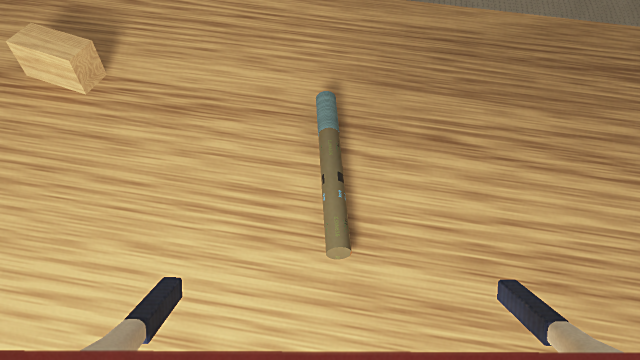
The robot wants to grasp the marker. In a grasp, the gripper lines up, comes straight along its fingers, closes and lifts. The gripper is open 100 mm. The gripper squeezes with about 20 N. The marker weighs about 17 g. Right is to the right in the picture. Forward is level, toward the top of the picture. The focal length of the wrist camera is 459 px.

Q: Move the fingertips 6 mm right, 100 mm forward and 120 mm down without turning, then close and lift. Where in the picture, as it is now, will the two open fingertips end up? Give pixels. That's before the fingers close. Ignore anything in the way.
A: (259, 221) and (411, 223)

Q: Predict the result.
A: It's held firmly, and lifts cleanly.
